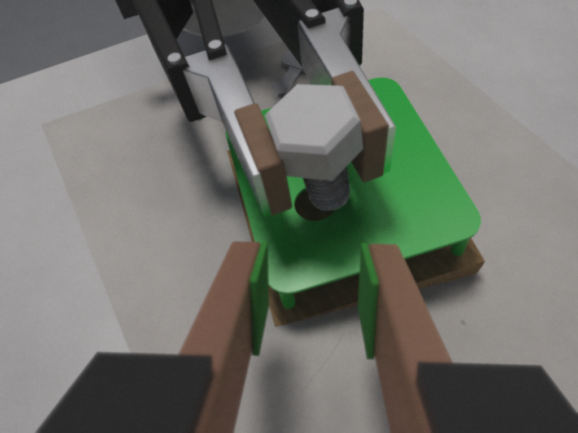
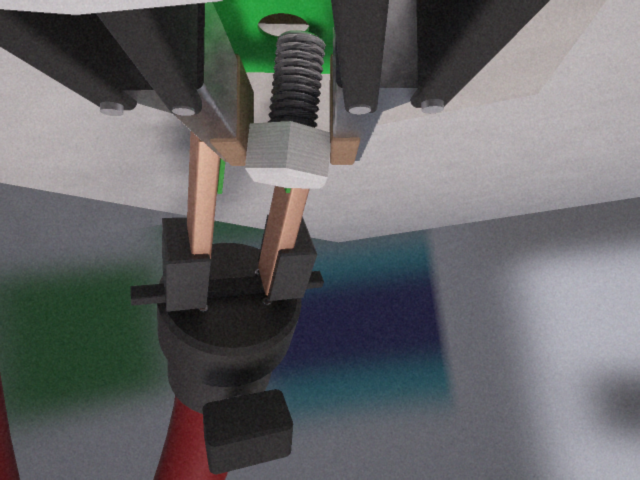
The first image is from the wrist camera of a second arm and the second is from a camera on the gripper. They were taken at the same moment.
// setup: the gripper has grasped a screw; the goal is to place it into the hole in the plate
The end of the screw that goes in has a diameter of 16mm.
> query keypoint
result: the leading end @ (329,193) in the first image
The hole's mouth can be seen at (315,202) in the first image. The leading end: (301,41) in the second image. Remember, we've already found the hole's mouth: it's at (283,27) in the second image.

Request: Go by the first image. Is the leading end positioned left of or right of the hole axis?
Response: right

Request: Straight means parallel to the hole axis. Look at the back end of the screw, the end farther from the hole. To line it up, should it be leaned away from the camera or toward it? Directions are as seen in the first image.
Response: Away
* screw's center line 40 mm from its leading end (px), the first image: (313,125)
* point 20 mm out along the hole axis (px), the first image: (311,170)
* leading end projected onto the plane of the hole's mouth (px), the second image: (301,29)
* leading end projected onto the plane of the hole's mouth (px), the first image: (330,199)
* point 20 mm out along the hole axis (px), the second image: (283,88)
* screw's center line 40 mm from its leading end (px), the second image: (288,165)

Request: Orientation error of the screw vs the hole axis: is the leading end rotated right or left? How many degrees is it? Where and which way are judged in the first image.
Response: right, 5.2°

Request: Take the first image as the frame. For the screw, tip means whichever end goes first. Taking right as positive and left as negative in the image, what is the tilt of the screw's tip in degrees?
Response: 5.2°

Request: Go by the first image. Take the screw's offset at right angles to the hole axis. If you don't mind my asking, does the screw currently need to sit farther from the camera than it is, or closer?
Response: closer

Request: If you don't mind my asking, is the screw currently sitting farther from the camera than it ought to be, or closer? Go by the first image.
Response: farther

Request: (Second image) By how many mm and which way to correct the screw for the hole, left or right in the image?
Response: 5.7 mm left
